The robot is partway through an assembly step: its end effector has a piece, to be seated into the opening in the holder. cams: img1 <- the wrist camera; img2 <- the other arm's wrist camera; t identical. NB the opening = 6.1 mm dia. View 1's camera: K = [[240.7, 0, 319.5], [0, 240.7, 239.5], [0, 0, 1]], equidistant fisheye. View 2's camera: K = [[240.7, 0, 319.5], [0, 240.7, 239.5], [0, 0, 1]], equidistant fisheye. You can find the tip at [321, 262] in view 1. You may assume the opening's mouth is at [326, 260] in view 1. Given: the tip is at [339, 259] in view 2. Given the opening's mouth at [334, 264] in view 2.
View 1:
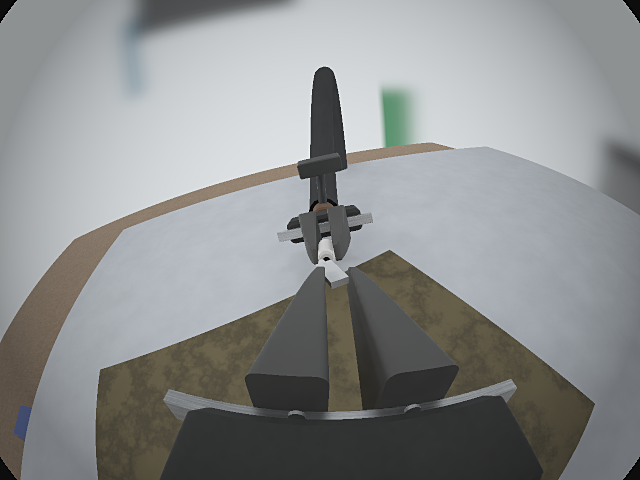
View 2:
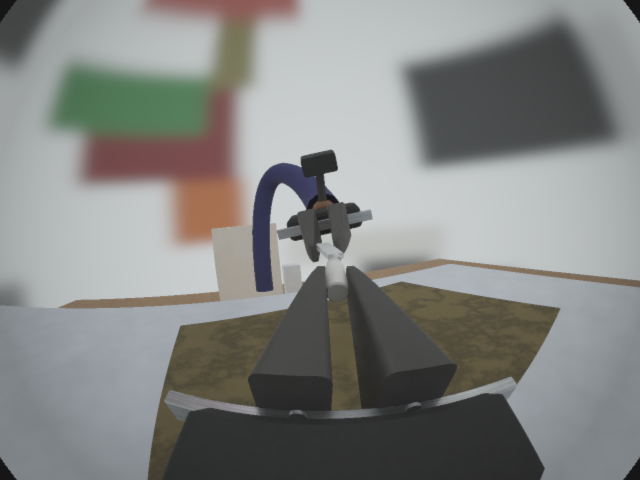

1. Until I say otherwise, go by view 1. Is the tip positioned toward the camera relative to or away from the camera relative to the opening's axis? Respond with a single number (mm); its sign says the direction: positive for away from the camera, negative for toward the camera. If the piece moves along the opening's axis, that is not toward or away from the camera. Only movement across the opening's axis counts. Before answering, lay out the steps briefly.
View 1: tip at [321, 262], opening at [326, 260]
View 2: tip at [339, 259], opening at [334, 264]
Let g be the gap along the axis, d the offset away from view 1's camera, and s the offset to the right in view 1
s ≈ -4.4 mm
In view 1 it looks 1.0 mm out along the axis: 0.35 g + 0.93 d + 0.03 s = 1.0
In view 2 it looks 3.8 mm out along the axis: 0.42 g - 0.91 d - 0.05 s = 3.8
Solving: g = 6.1 mm, d = -1.1 mm
Answer: -1.1

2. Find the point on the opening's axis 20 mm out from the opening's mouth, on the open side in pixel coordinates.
[327, 270]

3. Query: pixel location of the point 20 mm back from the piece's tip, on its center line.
[329, 271]

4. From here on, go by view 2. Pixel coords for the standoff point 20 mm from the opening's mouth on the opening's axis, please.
[332, 254]

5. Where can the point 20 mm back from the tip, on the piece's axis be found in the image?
[329, 251]

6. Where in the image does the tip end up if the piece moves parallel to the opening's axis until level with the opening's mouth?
[339, 262]

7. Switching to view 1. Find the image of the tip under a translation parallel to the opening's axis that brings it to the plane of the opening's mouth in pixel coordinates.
[321, 259]
